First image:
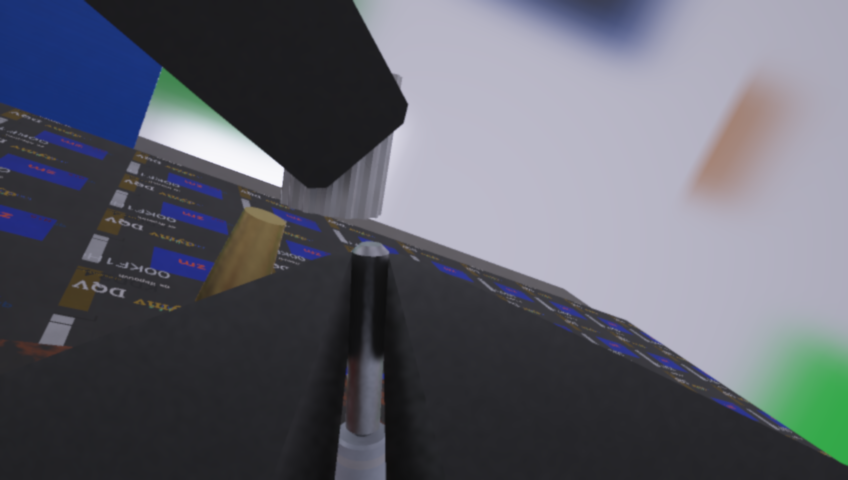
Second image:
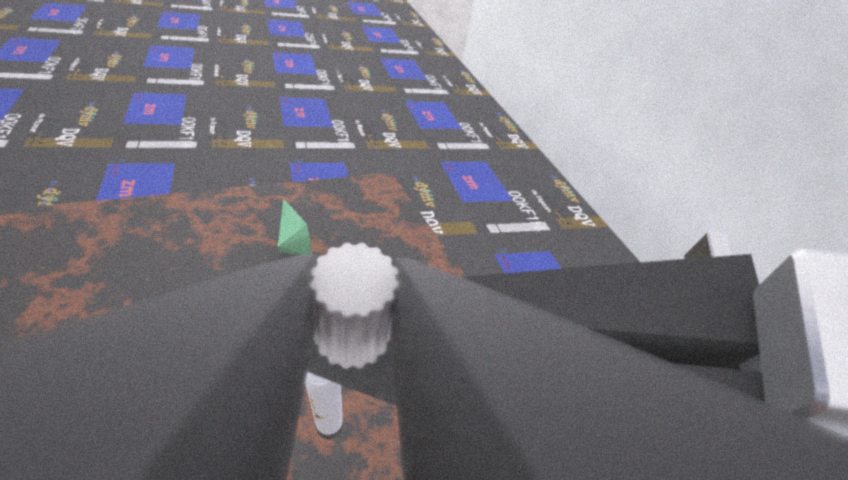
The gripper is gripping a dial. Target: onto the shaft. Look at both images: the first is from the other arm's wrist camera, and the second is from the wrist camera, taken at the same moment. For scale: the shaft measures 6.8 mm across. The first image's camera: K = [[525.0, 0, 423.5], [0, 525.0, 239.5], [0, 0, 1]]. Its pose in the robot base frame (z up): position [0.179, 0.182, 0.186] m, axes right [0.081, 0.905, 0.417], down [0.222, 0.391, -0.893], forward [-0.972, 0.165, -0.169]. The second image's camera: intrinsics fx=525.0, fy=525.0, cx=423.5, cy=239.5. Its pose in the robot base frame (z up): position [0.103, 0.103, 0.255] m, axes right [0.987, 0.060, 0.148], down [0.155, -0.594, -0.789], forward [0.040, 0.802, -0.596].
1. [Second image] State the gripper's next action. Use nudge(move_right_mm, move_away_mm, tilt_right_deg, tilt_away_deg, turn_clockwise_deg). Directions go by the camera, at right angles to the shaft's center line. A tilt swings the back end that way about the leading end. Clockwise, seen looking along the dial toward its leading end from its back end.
nudge(-8.3, 9.1, -2, -6, 0)
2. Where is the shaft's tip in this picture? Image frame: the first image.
(370, 244)
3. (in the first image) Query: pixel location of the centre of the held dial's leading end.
(331, 207)
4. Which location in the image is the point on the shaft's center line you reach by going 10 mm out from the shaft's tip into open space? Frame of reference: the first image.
(373, 189)
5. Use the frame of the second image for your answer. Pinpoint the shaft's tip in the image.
(313, 314)
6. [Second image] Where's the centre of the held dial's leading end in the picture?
(352, 333)
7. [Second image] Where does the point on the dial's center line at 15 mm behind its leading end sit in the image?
(354, 296)
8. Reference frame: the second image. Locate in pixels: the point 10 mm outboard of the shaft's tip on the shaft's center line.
(310, 295)
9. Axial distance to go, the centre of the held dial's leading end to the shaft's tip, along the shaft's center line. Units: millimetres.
8 mm
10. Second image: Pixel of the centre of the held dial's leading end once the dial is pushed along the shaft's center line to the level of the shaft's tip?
(352, 347)
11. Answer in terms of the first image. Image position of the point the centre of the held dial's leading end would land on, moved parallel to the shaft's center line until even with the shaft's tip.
(329, 256)
